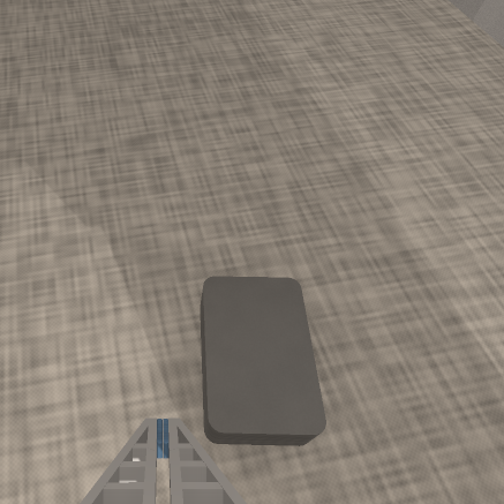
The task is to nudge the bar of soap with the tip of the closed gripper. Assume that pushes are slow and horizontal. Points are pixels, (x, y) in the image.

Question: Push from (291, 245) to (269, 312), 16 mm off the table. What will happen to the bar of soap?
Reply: It slides along with almost no turn.
